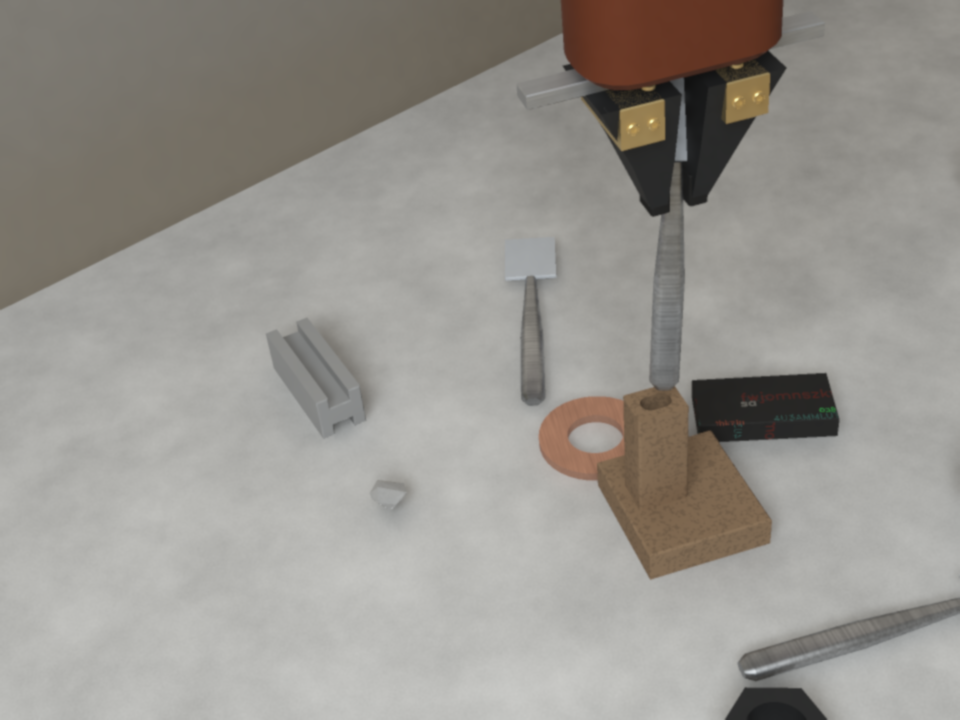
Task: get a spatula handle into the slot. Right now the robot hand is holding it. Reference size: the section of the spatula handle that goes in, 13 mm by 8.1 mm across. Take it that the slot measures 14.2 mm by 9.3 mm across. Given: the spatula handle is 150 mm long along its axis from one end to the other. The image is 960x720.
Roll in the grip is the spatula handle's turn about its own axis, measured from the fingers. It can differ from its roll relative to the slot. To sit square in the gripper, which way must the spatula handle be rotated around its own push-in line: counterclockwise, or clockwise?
It must be rotated counterclockwise, by 19 degrees.

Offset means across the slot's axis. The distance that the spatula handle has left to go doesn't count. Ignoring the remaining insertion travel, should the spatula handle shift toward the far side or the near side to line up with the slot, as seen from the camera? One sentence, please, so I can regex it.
It should shift toward the far side.

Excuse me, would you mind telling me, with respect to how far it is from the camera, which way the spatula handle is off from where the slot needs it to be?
Too near the camera

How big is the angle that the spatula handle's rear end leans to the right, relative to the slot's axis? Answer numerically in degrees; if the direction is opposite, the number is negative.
2

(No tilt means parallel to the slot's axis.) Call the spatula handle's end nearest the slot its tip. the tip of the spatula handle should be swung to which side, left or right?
right

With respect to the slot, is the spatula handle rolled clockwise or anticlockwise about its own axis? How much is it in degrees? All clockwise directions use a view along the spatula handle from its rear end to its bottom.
Clockwise, 19°

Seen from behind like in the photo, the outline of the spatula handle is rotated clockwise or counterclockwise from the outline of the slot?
clockwise

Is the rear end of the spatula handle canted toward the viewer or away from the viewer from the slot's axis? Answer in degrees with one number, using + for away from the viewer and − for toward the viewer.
4

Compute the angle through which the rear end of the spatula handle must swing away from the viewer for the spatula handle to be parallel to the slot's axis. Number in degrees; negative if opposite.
-4

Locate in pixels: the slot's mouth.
(655, 401)

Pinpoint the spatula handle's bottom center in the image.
(663, 387)

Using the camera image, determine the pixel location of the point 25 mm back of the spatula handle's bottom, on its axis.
(666, 340)

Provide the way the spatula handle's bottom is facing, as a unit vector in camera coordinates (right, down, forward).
[0.04, 0.81, 0.58]

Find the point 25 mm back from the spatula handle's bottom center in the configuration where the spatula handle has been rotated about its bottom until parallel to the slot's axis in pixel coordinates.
(663, 342)

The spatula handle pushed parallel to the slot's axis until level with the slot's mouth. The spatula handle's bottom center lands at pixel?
(663, 404)
